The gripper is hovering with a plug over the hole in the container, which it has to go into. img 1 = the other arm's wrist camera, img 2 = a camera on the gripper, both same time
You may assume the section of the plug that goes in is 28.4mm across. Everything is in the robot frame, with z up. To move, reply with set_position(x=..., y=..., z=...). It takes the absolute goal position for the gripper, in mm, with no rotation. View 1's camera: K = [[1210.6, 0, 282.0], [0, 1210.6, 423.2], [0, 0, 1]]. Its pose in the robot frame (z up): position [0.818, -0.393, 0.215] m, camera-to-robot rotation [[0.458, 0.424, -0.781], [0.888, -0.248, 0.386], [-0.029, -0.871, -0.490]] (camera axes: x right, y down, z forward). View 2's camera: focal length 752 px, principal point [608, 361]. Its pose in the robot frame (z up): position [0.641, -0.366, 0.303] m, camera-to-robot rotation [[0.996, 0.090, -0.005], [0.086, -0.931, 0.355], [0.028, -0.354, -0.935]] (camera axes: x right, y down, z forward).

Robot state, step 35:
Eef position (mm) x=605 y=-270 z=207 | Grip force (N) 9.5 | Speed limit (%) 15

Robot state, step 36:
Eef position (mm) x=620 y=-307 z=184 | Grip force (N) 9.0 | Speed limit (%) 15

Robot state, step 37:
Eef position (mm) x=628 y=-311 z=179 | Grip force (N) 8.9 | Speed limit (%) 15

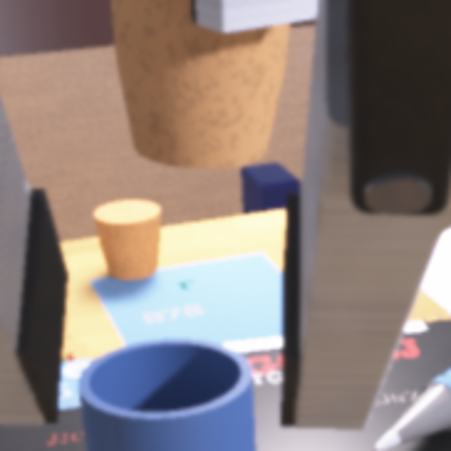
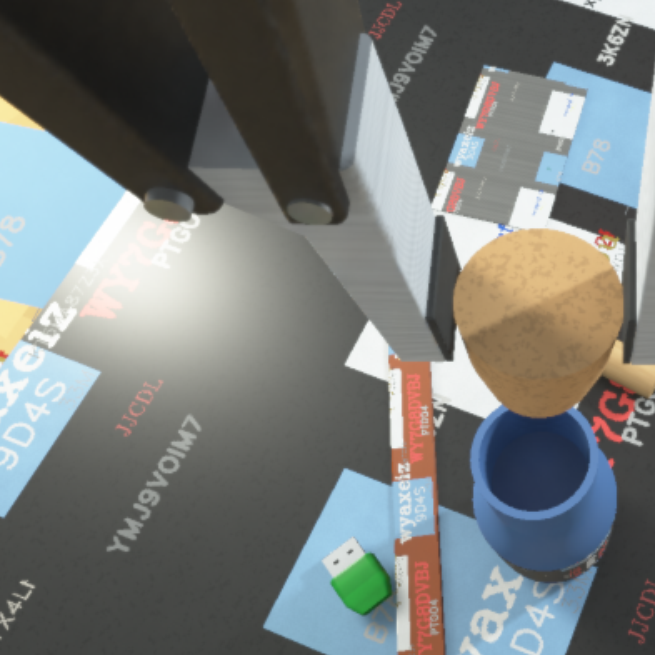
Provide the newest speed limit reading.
15%

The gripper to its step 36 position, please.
set_position(x=620, y=-307, z=184)

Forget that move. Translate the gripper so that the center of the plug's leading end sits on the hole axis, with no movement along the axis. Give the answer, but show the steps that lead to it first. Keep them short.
Now at x=628 y=-311 z=179
Move by x=-3 y=-9 z=0
x: 628 - 3 = 625
y: -311 - 9 = -320
z: 179 + 0 = 179
So: set_position(x=625, y=-320, z=179)

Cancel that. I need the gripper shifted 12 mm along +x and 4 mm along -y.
set_position(x=640, y=-315, z=179)
